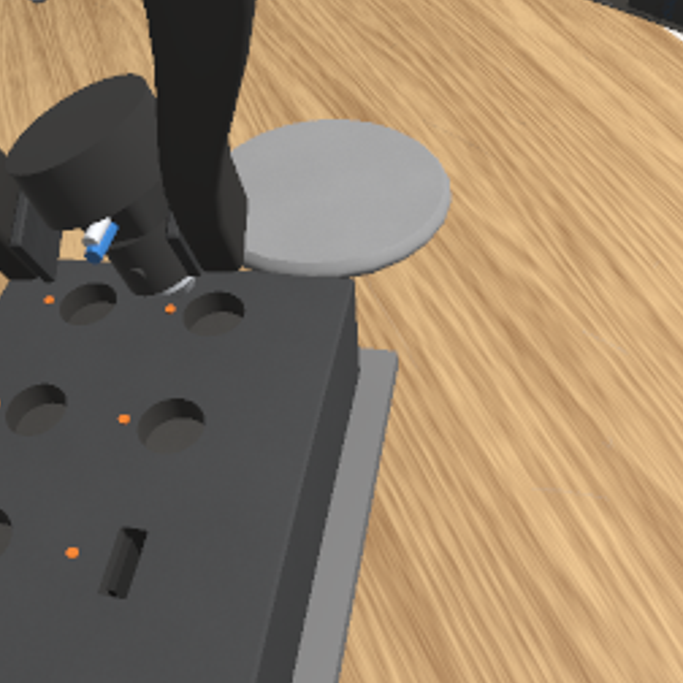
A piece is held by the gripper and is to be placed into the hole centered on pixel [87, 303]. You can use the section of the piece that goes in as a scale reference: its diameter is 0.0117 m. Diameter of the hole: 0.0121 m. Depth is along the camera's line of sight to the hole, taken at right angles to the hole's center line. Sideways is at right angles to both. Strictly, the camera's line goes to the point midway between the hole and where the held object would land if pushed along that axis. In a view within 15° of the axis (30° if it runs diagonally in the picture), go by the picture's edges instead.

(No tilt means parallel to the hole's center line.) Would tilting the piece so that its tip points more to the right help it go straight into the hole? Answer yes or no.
no

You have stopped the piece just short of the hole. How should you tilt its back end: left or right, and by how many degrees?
Right, 15°

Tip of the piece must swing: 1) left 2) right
1

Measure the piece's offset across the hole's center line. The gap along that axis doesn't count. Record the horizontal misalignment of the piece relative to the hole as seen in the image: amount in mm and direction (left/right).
18 mm right

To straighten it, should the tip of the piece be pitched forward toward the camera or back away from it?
The tip should be pitched back away from the camera.

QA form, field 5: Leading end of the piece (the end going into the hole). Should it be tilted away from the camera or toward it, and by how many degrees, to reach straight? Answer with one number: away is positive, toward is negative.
8°

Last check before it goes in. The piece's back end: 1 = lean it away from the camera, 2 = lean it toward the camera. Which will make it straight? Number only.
2

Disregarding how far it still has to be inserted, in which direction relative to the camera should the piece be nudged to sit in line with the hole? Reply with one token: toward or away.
away

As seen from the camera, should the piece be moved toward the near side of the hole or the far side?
far

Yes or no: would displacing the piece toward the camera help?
No
